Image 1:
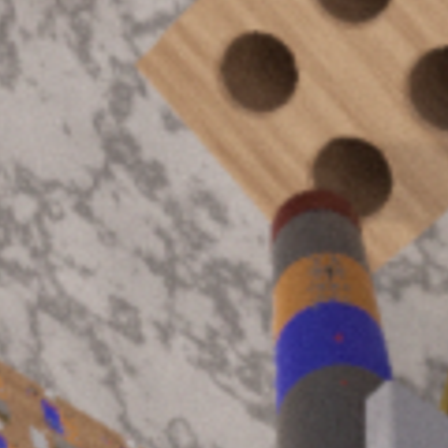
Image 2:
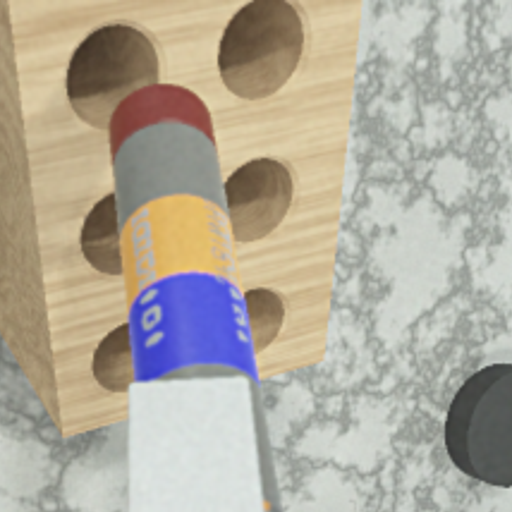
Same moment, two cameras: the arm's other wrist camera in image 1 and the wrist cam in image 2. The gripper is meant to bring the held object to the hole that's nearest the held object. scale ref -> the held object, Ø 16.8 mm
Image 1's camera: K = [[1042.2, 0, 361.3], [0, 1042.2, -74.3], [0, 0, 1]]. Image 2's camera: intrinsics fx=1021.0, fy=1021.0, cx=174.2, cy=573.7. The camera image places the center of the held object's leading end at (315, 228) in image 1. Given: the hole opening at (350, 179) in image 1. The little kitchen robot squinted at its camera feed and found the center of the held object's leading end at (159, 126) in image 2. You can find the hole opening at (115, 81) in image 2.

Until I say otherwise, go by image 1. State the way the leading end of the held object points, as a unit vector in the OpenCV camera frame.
[-0.10, -0.17, 0.98]

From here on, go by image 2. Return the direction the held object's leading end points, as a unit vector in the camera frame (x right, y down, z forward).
[-0.10, -0.87, 0.48]

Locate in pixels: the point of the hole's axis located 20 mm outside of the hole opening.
(162, 125)

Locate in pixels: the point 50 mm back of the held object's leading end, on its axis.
(194, 365)

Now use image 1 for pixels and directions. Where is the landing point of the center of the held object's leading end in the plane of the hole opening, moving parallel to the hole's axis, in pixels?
(352, 186)

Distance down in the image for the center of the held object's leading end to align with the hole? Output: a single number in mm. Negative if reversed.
-1.6

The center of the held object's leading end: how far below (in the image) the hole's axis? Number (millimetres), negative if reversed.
1.6

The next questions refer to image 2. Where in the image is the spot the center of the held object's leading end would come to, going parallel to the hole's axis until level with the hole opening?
(108, 77)

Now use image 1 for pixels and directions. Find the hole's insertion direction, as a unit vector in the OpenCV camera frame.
[0.30, -0.11, 0.95]

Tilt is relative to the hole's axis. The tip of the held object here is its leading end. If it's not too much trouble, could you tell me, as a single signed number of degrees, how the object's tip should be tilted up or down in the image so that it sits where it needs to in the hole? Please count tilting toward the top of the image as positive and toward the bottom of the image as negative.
-3°

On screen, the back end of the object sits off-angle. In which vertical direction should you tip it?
Up

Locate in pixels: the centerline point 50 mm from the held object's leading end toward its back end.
(335, 390)

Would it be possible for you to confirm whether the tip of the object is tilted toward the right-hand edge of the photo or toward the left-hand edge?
It is tilted toward the left-hand edge.

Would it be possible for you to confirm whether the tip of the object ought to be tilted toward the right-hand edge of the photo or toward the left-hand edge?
It ought to be tilted toward the right-hand edge.
